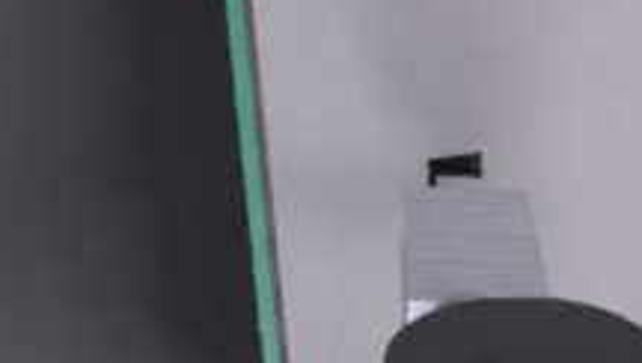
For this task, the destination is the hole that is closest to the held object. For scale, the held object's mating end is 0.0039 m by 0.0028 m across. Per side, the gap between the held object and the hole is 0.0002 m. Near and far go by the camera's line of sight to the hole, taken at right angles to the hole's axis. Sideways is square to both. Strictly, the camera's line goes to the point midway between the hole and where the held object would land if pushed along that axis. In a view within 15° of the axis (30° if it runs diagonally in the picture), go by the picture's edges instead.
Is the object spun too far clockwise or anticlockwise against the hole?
clockwise

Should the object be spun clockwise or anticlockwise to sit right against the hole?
anticlockwise

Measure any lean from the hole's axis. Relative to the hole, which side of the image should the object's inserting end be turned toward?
Left

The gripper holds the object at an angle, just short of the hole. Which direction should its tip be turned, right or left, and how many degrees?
Left, 8 degrees
